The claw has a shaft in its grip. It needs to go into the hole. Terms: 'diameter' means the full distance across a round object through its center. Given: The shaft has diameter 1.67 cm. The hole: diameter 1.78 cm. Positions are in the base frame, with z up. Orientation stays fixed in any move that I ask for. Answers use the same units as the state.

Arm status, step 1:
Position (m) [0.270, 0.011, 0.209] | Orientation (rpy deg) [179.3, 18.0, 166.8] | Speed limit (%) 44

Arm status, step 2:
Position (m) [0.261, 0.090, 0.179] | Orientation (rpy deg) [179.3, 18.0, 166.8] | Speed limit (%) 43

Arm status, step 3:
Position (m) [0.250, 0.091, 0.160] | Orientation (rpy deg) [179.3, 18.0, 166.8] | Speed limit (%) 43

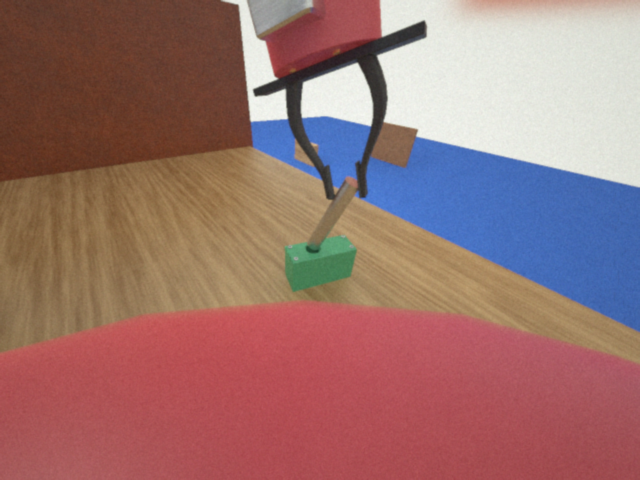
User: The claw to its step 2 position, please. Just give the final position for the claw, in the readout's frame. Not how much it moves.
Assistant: [0.261, 0.090, 0.179]
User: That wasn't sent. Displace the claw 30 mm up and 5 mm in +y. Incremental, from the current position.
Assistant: [0.000, 0.005, 0.030]
